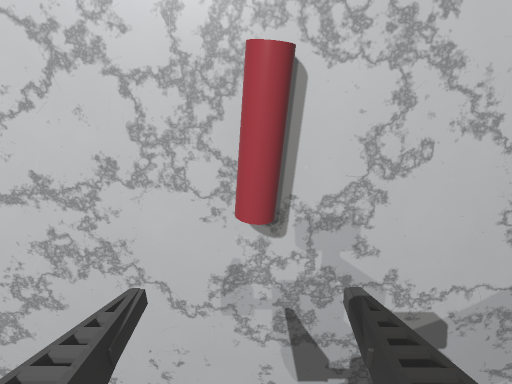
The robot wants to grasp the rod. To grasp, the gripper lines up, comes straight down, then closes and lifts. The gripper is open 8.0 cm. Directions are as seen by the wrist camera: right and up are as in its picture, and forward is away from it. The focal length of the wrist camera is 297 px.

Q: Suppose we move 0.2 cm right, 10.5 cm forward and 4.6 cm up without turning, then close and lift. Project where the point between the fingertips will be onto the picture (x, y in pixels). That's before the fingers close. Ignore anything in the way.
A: [251, 186]

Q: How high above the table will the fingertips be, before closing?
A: 2.8 cm

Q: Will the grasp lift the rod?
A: No.

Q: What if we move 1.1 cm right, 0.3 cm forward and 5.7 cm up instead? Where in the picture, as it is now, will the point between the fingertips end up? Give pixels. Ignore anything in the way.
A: [271, 155]

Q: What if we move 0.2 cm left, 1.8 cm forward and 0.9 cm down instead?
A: [240, 301]
